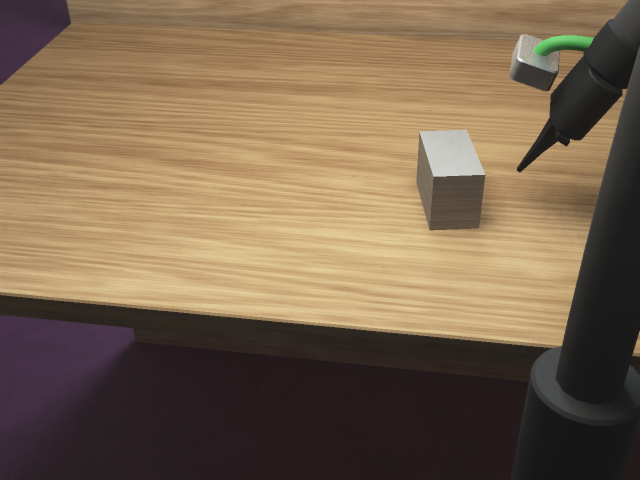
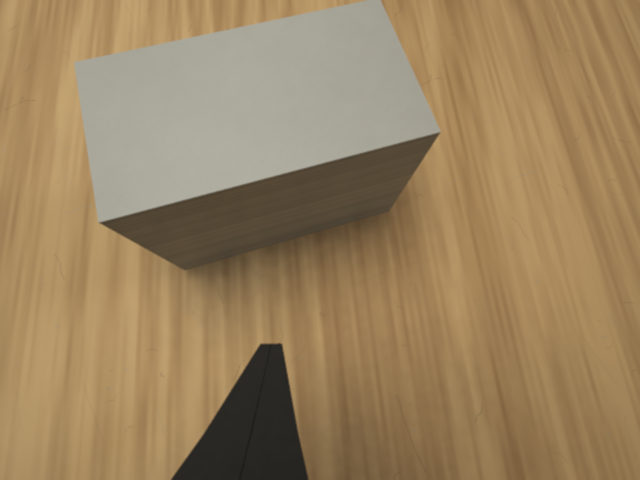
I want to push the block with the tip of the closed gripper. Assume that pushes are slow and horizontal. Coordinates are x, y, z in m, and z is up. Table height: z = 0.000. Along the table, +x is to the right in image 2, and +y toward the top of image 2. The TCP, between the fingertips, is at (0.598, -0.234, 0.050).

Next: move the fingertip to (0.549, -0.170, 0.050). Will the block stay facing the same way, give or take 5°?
No.

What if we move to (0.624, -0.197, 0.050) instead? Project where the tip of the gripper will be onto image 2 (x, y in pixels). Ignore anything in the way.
(356, 226)

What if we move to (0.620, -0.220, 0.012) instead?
(336, 309)
